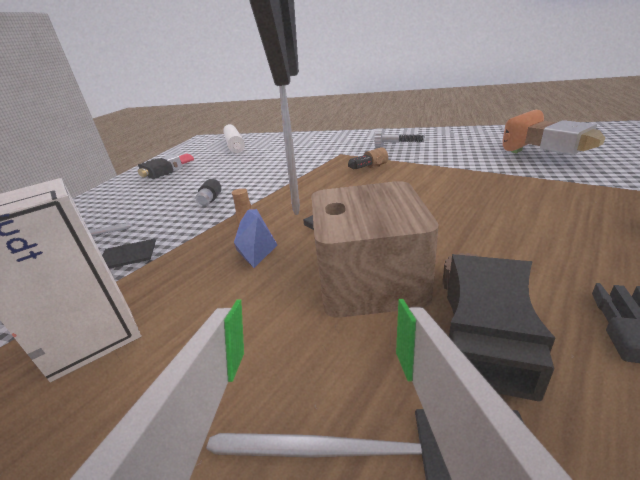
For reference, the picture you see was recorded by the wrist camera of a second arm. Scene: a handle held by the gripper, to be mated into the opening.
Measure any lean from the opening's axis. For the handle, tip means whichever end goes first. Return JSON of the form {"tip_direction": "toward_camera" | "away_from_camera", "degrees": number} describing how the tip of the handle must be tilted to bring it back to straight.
{"tip_direction": "away_from_camera", "degrees": 3.7}

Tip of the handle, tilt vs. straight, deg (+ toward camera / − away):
3.7°

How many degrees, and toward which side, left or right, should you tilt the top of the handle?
1.8 degrees, left

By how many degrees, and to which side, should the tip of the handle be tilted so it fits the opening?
1.8° to the right

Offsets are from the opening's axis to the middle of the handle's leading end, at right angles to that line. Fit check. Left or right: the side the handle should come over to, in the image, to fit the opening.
Right

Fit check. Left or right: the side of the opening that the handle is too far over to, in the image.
Left

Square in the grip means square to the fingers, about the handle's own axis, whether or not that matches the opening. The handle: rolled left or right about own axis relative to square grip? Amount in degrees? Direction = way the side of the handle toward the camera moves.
Hard to tell from this view: probably between 21.0° left and 12.0° right. I'd look again from closer, or from another side.

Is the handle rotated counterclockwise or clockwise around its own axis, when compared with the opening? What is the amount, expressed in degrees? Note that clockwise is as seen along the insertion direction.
Unclear from this view: probably between 31.0° clockwise and 3.0° counterclockwise. I'd look again from closer, or from another side.

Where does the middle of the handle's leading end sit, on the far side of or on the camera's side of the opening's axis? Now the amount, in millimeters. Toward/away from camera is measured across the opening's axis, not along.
camera's side, 2.1 mm

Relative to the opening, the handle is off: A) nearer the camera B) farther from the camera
A
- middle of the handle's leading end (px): (296, 213)
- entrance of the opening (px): (335, 208)
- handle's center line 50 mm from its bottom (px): (286, 121)
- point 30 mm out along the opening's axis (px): (330, 158)
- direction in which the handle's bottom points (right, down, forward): [0.07, 0.88, 0.46]
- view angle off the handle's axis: 67.1°
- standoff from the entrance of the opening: 1.1 mm
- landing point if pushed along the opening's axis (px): (297, 214)
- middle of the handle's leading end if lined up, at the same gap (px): (335, 207)
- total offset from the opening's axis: 22.3 mm
